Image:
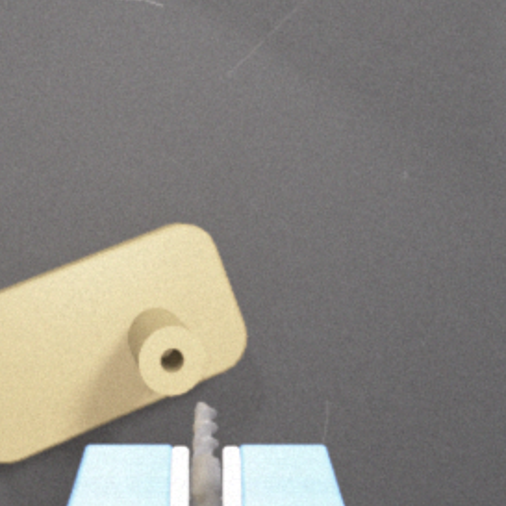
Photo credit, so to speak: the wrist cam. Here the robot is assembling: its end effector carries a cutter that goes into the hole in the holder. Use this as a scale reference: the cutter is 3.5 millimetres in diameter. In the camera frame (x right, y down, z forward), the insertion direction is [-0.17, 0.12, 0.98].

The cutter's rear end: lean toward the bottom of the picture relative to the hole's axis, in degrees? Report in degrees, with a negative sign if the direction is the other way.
-1

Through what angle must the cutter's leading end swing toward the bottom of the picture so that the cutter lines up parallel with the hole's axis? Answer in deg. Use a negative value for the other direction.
-1

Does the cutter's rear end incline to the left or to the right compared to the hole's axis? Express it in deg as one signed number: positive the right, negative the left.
-10

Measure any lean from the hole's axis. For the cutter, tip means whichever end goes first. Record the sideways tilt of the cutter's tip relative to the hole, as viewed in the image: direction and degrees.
Right, 10°

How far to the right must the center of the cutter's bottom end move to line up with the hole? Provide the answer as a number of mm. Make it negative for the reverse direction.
-5.4

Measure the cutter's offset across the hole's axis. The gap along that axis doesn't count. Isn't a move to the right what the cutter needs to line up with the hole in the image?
No

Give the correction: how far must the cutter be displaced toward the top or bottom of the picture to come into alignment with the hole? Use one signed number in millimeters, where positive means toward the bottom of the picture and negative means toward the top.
-7.9 mm

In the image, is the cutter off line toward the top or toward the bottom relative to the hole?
Toward the bottom
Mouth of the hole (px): (172, 360)
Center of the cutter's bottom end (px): (205, 410)
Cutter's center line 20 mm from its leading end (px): (205, 444)
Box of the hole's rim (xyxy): [160, 348, 184, 373]
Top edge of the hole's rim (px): (172, 348)
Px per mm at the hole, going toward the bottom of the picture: 6.4
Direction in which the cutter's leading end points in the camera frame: [0.00, 0.15, 0.99]

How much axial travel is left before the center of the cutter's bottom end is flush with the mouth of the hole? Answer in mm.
Hard to tell when looking along the axis: about 0 to 3 mm. A side view would settle it.
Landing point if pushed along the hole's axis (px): (205, 410)
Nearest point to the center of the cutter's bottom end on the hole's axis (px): (172, 361)
